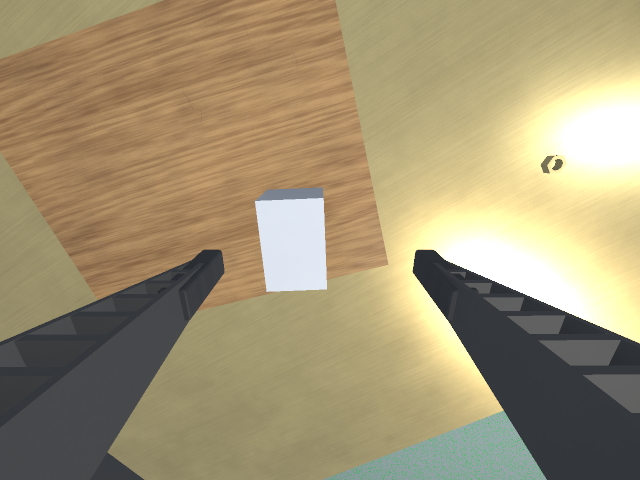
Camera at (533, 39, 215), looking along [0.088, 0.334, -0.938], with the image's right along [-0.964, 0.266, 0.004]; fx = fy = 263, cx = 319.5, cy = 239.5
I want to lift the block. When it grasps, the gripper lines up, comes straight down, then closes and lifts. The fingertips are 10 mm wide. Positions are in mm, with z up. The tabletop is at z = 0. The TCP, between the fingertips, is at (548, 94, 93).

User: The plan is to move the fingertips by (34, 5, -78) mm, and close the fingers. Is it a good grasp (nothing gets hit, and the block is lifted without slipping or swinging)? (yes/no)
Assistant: yes

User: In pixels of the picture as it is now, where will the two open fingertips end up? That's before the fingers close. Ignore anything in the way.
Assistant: (219, 235) and (339, 235)

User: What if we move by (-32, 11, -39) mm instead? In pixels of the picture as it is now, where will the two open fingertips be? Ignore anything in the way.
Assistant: (297, 238) and (444, 238)

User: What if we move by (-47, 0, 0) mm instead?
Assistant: (313, 238) and (509, 238)
